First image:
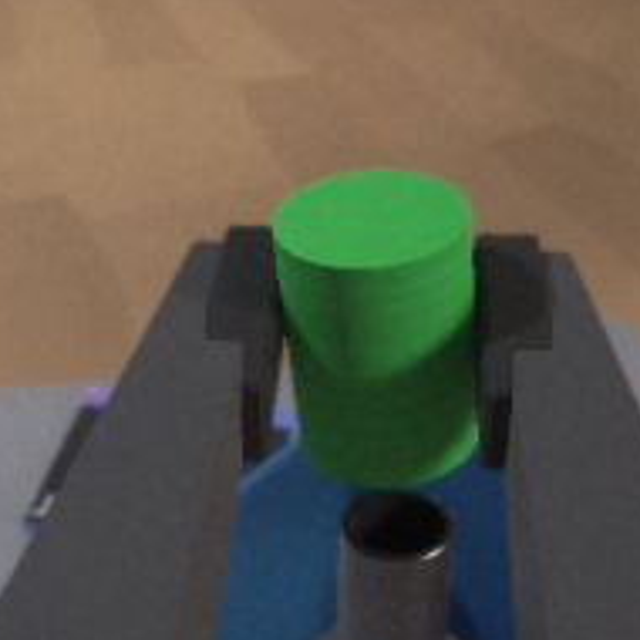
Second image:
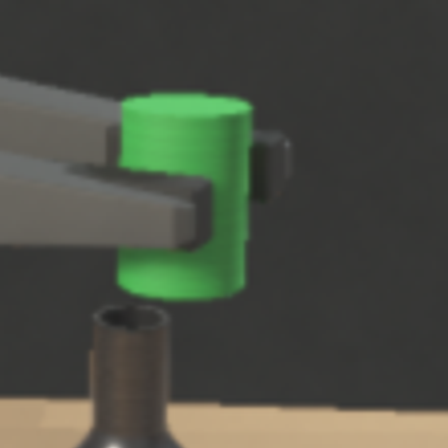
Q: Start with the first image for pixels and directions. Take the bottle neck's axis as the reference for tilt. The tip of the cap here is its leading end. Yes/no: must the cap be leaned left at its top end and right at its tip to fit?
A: no

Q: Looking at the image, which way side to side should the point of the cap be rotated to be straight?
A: Left

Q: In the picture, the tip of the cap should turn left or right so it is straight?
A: left

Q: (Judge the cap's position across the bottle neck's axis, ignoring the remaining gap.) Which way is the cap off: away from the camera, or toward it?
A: away

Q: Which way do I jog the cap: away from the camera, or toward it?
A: toward

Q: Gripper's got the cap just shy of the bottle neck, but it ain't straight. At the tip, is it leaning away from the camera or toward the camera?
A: Away

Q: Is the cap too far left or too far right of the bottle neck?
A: left
